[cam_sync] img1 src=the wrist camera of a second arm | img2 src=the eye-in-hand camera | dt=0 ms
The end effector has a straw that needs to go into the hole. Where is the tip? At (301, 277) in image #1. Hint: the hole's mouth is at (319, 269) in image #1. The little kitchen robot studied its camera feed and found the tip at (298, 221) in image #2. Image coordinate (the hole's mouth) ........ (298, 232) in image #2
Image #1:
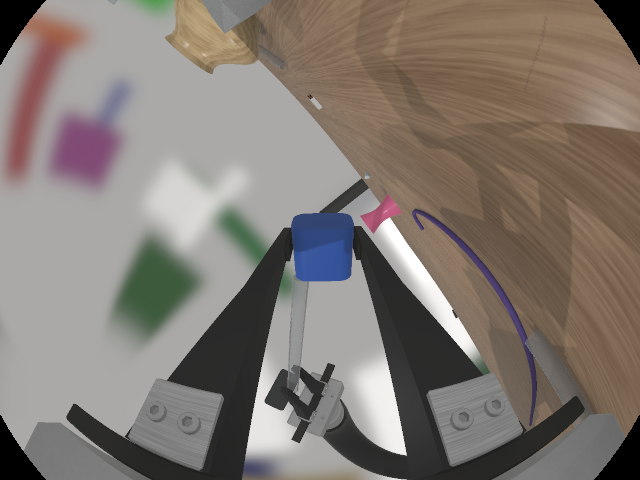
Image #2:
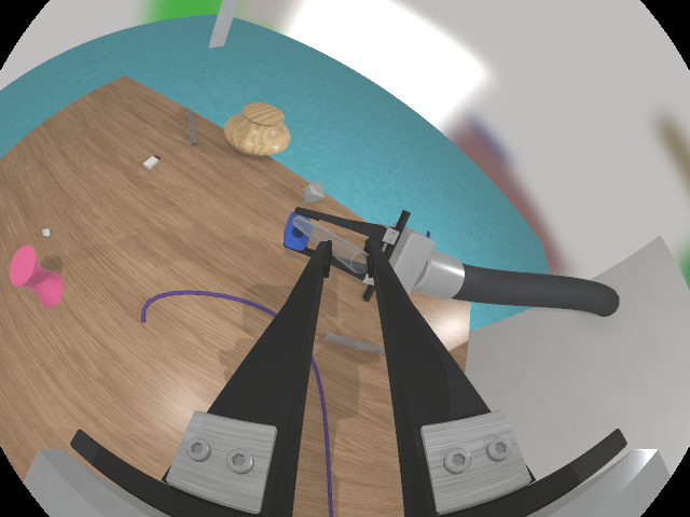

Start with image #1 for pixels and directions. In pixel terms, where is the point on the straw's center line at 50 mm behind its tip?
(296, 334)

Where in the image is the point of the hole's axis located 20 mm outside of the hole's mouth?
(320, 294)

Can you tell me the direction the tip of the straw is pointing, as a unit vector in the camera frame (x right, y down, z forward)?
[0.11, -0.94, -0.32]

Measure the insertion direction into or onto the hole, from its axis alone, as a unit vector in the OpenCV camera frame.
[-0.02, -0.90, -0.44]

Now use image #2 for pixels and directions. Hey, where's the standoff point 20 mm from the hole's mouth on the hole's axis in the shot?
(299, 238)

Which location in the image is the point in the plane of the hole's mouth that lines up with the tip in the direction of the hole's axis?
(297, 219)

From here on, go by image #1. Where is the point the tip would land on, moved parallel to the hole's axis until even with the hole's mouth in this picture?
(300, 265)

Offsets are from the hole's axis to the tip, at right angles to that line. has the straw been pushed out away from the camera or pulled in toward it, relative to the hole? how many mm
pushed out away from the camera, 5.6 mm

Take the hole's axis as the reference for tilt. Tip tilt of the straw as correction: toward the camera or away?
As correction, the tip should be tilted 7° toward the camera.

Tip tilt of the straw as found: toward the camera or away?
As found, the tip is tilted 7° away from the camera.

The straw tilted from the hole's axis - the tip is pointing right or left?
Right

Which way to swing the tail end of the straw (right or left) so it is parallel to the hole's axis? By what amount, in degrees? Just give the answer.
Right, 8 degrees

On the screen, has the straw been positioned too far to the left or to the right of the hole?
It has been positioned too far to the left.

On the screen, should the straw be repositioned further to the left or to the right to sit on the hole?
It should be repositioned further to the right.

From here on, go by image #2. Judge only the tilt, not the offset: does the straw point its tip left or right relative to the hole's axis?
Left
